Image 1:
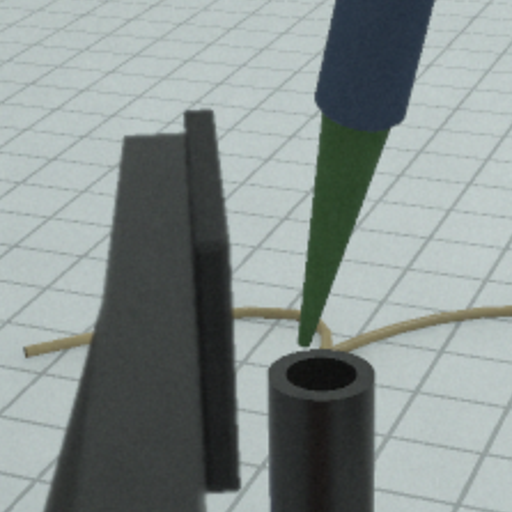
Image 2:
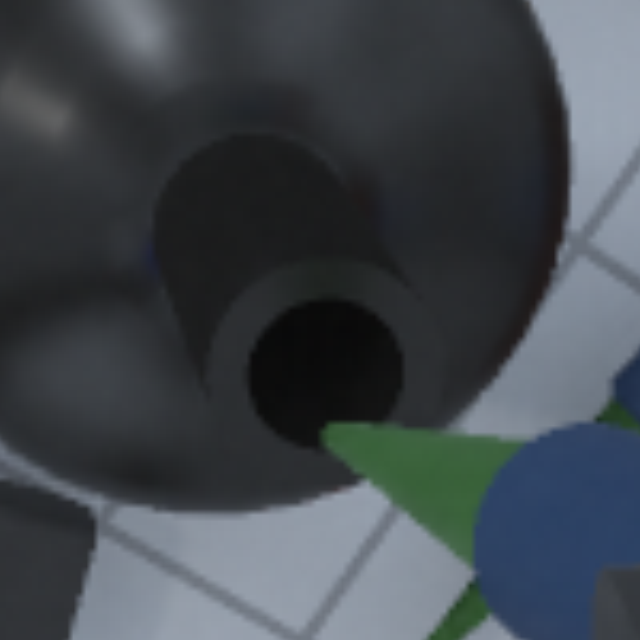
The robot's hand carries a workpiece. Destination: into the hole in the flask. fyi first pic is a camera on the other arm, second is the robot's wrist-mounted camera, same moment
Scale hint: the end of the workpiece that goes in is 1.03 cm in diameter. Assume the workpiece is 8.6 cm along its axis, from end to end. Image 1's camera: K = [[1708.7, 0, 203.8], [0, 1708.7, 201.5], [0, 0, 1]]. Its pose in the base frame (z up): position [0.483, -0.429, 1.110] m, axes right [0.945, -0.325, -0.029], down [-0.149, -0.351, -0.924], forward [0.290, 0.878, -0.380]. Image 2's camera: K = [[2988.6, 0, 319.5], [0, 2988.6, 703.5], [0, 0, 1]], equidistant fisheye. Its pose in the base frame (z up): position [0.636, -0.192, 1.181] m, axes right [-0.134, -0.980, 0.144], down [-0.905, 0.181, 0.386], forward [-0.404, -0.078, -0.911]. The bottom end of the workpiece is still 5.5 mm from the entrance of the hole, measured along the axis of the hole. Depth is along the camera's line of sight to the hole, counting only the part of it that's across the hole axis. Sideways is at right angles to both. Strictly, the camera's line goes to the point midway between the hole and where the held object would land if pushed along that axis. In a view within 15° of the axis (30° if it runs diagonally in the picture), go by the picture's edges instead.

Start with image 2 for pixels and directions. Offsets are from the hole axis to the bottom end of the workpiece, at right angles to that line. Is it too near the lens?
No
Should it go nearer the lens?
Yes
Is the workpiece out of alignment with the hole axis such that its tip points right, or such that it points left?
Left
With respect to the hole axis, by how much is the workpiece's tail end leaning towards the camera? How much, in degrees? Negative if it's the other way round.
4
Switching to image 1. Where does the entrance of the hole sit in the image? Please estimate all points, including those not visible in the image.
(321, 373)
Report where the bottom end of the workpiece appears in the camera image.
(303, 343)
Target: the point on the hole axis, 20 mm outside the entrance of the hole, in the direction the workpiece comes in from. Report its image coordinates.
(320, 256)
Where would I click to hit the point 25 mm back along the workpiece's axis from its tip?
(336, 206)
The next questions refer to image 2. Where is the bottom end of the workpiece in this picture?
(337, 436)
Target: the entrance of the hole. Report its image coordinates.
(326, 374)
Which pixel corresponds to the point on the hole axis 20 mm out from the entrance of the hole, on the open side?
(372, 464)
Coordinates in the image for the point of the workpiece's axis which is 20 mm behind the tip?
(442, 480)
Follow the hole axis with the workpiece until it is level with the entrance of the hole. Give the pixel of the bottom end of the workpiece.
(325, 412)
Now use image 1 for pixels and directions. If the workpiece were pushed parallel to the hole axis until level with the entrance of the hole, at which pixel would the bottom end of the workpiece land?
(304, 375)
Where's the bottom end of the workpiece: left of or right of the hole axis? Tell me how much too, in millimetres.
2.7 mm left
